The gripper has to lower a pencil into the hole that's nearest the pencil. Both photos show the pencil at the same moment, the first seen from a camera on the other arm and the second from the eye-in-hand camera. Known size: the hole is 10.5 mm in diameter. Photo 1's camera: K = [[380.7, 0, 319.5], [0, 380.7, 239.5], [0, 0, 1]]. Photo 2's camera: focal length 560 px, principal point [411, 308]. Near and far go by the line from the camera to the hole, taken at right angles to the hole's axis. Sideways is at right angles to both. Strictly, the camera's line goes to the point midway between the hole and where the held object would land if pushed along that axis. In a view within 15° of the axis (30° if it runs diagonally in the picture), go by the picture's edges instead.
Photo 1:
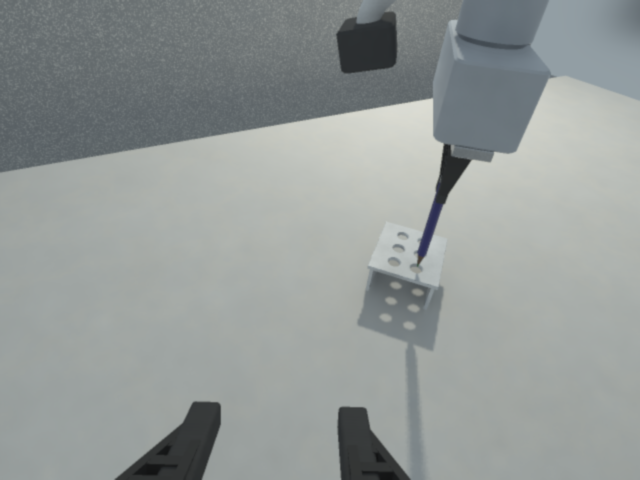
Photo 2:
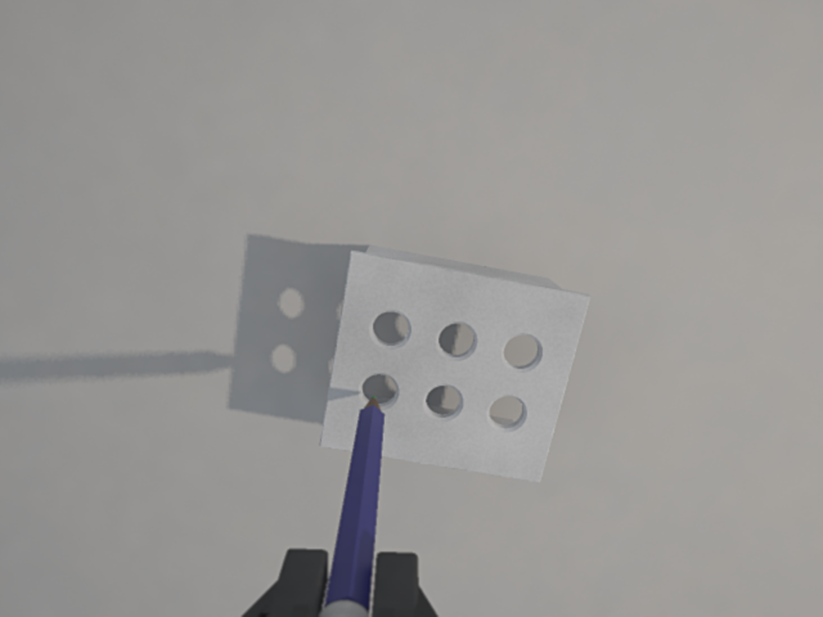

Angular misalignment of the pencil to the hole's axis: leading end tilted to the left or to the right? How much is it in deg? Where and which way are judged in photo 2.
0 degrees
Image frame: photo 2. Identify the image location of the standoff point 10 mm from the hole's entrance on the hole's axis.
[376, 405]
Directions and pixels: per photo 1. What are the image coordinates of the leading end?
[417, 266]
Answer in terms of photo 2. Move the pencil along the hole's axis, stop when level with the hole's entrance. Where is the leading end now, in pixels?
[374, 392]
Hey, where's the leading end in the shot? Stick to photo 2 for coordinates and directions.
[373, 396]
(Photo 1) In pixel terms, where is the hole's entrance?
[416, 268]
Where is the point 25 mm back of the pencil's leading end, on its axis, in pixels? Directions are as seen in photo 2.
[368, 436]
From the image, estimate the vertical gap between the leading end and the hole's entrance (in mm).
3.5 mm
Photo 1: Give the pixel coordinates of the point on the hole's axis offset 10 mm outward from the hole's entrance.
[419, 260]
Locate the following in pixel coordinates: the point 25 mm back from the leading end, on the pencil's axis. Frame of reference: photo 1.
[424, 244]
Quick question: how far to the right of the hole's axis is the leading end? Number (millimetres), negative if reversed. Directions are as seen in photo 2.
-1.2
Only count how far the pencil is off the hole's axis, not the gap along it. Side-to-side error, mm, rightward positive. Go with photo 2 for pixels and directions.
-1.2 mm
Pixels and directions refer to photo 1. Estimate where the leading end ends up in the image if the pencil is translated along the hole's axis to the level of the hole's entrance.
[416, 269]
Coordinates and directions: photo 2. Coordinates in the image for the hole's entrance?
[378, 391]
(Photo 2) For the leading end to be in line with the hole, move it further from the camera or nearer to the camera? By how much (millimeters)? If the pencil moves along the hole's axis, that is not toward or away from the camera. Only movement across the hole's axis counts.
Nearer, 0.3 mm
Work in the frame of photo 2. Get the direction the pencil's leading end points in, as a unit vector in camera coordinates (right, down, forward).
[-0.01, -0.24, 0.97]
